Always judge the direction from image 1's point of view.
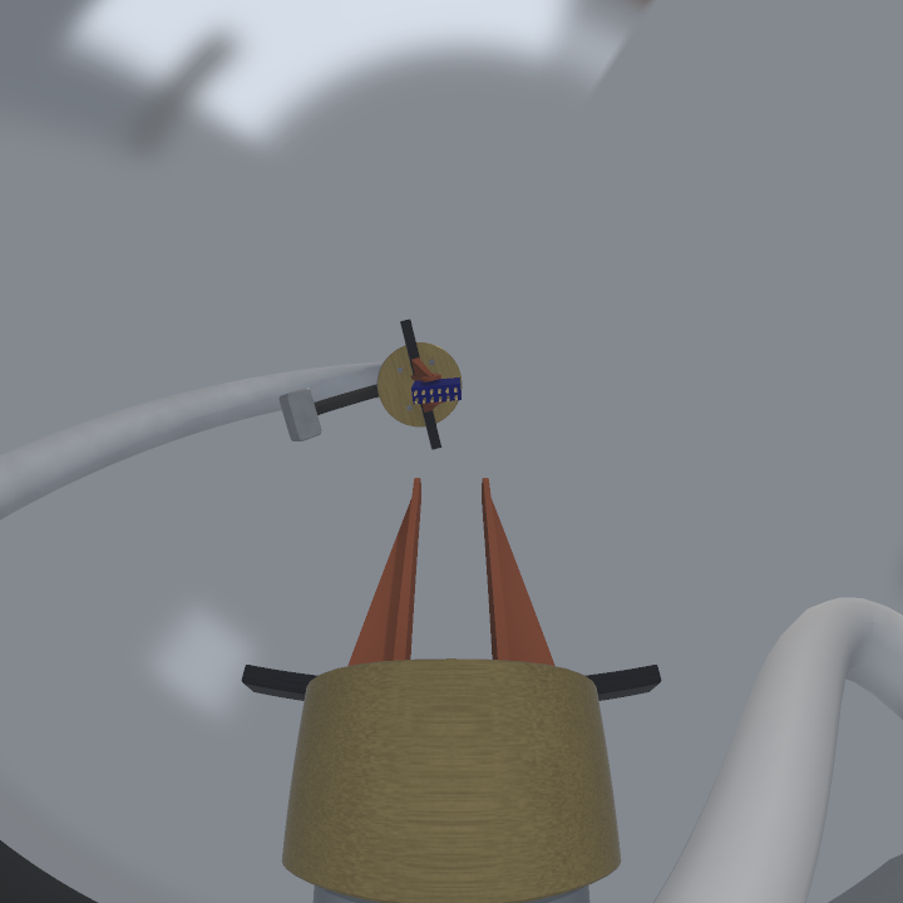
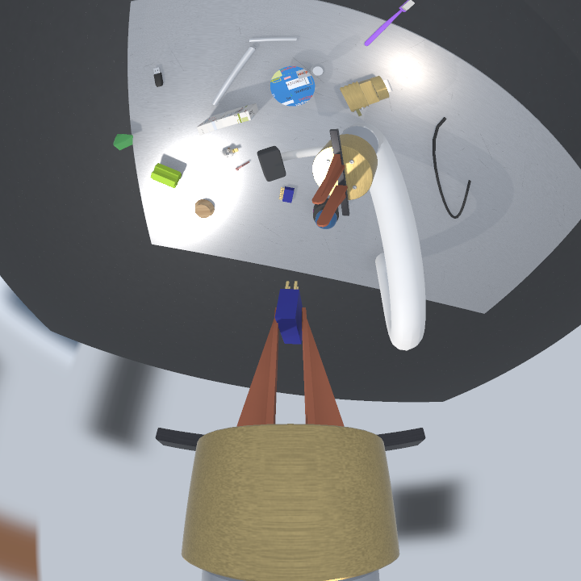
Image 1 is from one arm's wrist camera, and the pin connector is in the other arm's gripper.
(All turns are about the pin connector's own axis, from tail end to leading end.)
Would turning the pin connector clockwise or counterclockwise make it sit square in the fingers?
counterclockwise
